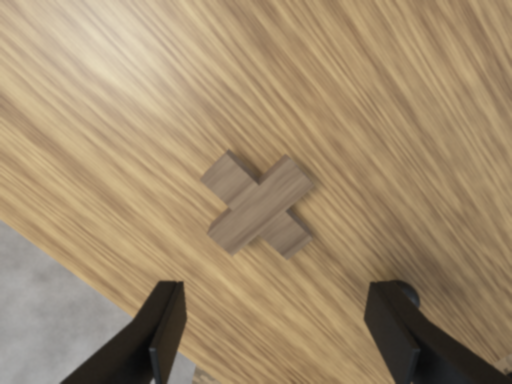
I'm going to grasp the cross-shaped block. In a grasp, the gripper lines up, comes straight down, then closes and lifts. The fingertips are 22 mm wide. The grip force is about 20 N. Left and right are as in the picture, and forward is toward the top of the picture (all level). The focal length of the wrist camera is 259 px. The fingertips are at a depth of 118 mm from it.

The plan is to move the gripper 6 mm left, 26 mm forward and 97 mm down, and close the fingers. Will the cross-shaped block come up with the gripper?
No.

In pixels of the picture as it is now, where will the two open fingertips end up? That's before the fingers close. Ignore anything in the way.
[206, 183] and [311, 184]
